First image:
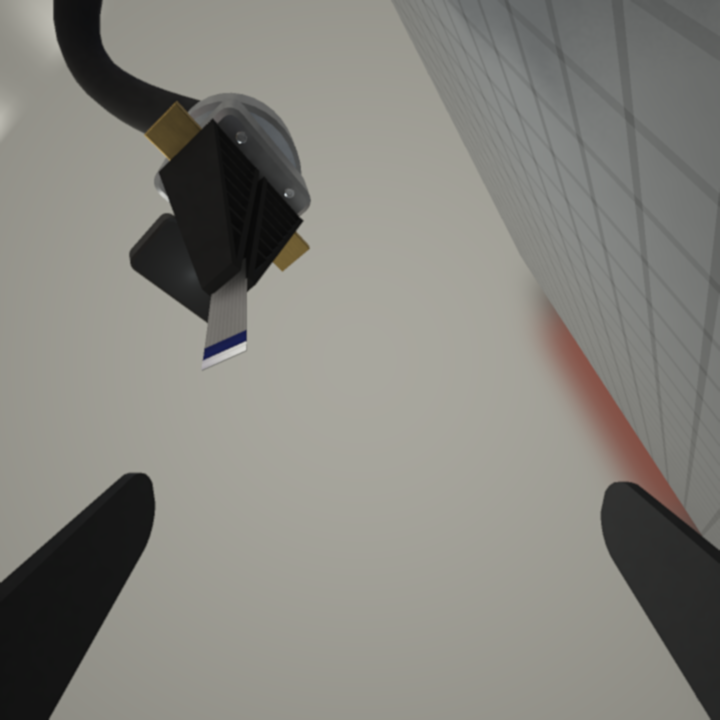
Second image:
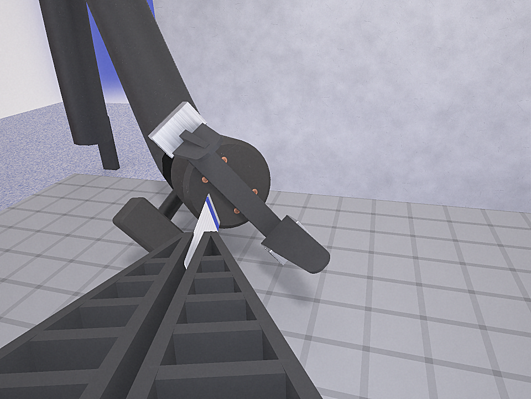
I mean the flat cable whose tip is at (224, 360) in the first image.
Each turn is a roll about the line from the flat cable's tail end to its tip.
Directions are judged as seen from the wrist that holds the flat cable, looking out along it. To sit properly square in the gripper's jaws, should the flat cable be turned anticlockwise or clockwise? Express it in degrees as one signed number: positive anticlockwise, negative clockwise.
-16
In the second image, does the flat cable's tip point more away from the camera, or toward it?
Away
